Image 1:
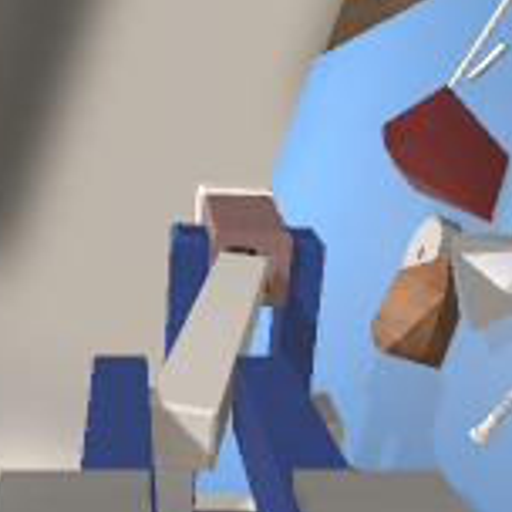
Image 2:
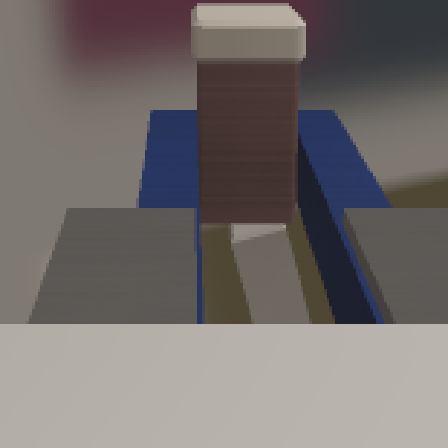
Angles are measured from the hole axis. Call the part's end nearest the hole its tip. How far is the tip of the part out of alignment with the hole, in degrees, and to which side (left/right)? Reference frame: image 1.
14 degrees, right
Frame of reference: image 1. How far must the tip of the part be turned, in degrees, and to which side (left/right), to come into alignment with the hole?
14 degrees, left
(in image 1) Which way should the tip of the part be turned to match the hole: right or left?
Left
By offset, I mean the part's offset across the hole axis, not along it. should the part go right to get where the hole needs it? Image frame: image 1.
yes
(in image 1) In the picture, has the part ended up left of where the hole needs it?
Yes
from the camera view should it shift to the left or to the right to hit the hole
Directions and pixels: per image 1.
to the right
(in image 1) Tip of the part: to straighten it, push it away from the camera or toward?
Toward
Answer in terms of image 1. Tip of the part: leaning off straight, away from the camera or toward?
Away
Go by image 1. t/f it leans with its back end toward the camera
true
